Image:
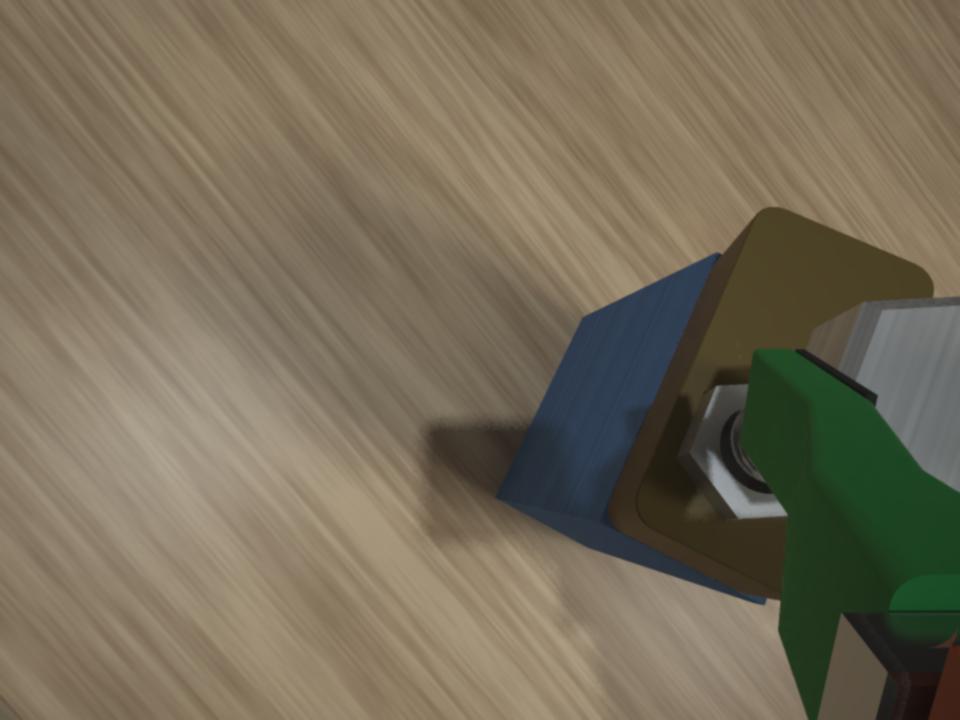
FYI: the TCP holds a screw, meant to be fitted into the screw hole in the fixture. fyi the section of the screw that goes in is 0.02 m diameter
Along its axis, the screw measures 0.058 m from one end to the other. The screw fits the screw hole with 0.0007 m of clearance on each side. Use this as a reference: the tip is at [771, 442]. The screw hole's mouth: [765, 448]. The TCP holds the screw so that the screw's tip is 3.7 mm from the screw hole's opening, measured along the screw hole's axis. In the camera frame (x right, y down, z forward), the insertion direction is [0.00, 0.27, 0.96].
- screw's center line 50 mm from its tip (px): [917, 408]
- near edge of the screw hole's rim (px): [723, 462]
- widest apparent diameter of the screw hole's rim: 96 px
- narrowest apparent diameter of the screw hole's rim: 85 px
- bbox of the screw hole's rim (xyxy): [719, 403, 810, 494]
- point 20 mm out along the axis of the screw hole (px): [807, 433]
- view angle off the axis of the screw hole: 25°
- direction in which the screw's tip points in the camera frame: [0.00, 0.22, 0.97]
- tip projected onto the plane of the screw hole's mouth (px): [764, 444]
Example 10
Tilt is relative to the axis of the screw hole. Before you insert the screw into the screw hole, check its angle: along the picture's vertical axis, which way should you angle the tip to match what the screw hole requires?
Down
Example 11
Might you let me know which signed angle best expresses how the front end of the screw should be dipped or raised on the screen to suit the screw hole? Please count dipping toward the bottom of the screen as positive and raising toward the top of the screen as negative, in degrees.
+3°
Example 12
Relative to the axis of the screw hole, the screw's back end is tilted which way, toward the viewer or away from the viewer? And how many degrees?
toward, 1°
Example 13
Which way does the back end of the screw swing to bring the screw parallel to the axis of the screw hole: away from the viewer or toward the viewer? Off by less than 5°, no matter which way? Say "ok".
ok
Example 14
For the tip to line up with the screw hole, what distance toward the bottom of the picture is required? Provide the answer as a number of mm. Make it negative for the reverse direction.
0.8
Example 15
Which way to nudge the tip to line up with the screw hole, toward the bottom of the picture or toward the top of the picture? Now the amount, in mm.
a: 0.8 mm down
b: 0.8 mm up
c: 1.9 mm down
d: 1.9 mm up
a
